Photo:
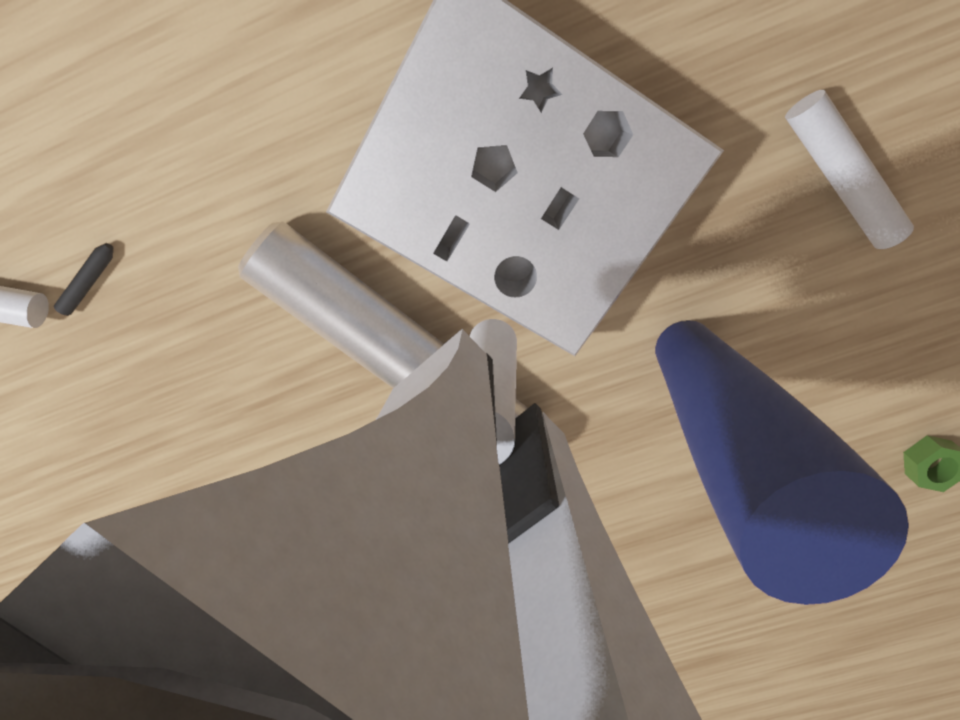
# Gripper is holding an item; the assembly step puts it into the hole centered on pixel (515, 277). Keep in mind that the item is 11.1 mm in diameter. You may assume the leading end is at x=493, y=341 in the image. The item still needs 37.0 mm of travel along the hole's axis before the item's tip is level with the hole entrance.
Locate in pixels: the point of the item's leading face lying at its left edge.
x=469, y=342
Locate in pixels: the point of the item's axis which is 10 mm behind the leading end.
x=491, y=356
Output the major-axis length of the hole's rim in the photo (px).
43
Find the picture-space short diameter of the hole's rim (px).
41
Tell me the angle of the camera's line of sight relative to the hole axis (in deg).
16
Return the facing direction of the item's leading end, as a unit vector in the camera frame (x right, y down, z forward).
[0.06, -0.35, 0.93]
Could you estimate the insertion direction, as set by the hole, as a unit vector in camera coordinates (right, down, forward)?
[0.01, -0.40, 0.92]
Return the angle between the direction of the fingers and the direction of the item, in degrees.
4
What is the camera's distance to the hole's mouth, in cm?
18.8 cm
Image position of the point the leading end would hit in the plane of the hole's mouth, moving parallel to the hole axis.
x=492, y=293
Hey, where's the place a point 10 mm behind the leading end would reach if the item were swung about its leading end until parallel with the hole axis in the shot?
x=493, y=358
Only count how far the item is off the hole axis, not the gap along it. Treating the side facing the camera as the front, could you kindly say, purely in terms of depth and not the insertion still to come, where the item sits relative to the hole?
Behind it
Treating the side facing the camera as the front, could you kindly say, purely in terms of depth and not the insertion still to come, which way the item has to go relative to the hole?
Toward the front
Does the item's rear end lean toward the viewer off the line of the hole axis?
yes
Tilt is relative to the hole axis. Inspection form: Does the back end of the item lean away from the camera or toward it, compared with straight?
The back end leans 3° toward the camera.
